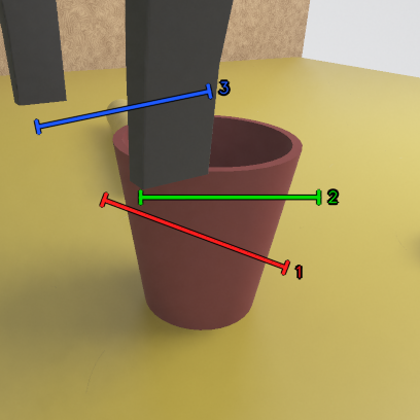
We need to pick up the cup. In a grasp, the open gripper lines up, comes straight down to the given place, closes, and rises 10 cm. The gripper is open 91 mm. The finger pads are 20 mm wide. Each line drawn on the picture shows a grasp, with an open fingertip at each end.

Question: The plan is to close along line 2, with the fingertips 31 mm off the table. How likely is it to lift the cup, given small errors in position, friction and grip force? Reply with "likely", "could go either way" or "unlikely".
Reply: unlikely
